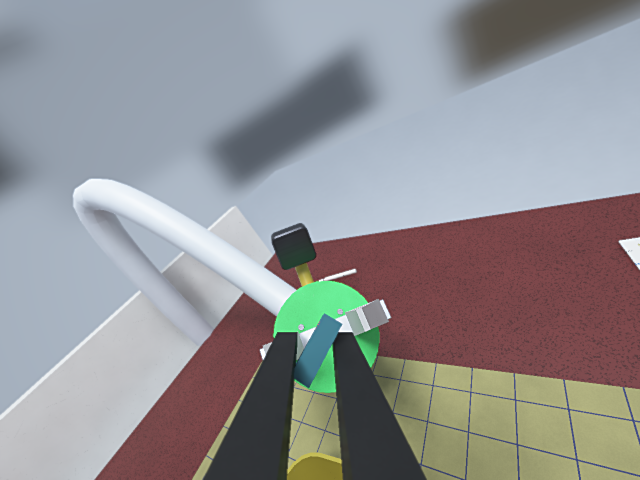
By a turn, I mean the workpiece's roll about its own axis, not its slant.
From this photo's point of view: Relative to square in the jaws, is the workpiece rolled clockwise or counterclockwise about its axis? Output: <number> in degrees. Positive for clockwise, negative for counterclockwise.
30
